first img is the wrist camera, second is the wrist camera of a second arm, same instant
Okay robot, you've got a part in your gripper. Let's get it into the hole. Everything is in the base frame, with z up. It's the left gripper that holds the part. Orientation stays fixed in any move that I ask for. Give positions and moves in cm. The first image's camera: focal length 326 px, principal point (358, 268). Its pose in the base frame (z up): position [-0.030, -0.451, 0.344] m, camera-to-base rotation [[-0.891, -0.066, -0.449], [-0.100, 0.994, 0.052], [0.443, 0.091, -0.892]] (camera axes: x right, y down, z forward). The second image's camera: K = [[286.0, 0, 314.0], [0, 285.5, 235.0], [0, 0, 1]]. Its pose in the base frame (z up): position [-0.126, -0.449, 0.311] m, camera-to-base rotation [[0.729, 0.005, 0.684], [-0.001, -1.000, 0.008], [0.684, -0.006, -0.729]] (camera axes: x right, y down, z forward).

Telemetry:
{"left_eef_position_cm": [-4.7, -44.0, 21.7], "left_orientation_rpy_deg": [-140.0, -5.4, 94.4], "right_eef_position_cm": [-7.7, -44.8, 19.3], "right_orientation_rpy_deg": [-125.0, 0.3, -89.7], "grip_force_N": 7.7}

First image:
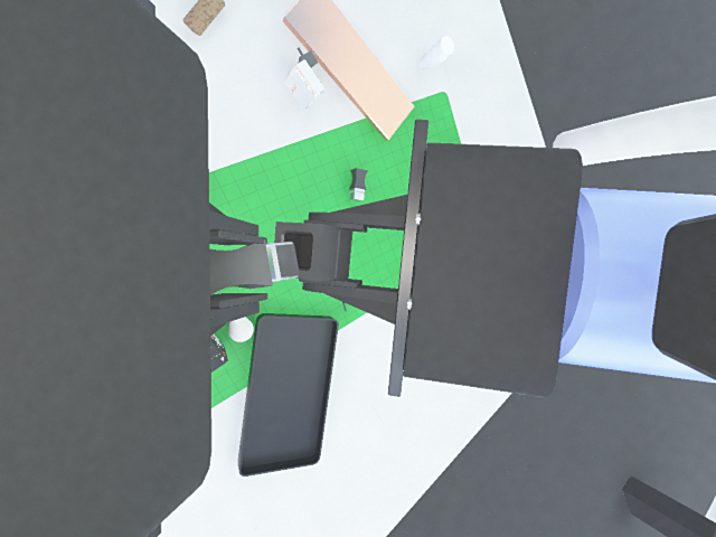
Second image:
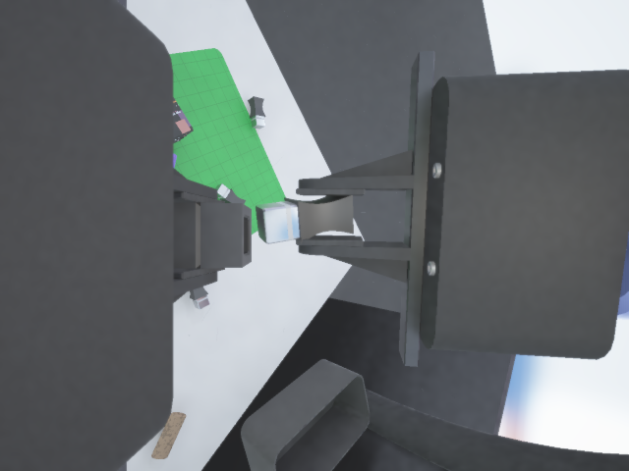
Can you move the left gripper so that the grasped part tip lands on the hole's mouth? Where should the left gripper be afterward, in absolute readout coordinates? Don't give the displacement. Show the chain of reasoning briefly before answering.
Now at [-4.7, -44.0, 21.7]
Move by [-0.4, -0.5, -0.3]
x: -4.7 - 0.4 = -5.1
y: -44.0 - 0.5 = -44.5
z: 21.7 - 0.3 = 21.4
Final answer: [-5.1, -44.5, 21.4]
